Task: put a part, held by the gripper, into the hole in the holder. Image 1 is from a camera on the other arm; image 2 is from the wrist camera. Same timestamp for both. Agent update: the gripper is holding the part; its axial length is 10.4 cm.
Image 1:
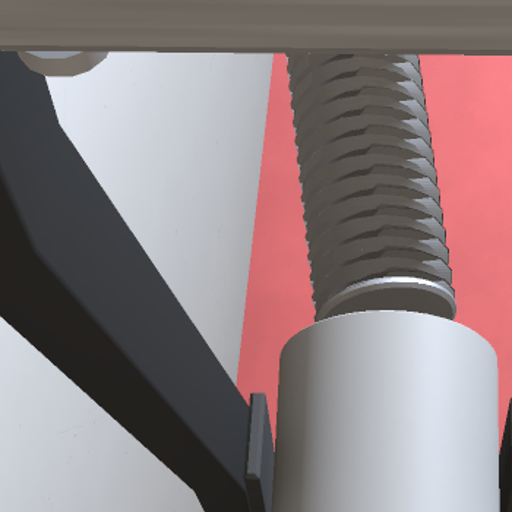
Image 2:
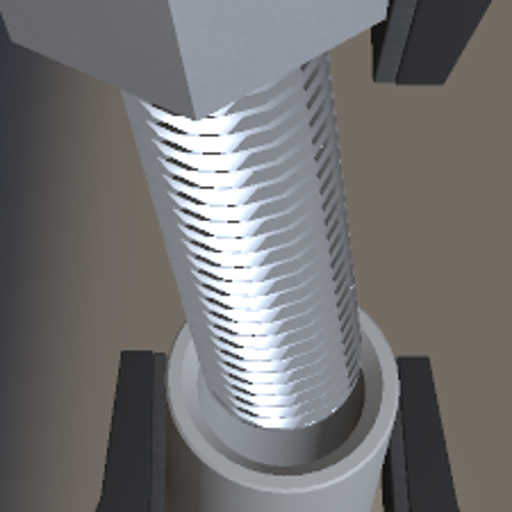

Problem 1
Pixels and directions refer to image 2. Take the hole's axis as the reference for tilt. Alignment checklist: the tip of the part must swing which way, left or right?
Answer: left

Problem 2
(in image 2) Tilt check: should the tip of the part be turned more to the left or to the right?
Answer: left
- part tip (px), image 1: x=386, y=322
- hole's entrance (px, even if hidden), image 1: x=388, y=362
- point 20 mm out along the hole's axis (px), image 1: x=391, y=233
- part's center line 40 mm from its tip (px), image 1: x=355, y=81
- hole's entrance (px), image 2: x=281, y=379
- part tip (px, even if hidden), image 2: x=282, y=358
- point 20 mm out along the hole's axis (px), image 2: x=290, y=309
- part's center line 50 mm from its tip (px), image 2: x=239, y=149
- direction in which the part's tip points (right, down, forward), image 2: [0.17, 0.55, 0.82]
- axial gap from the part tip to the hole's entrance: 6.1 mm
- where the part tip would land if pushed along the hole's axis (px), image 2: x=279, y=379
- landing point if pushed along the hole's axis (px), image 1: x=386, y=362
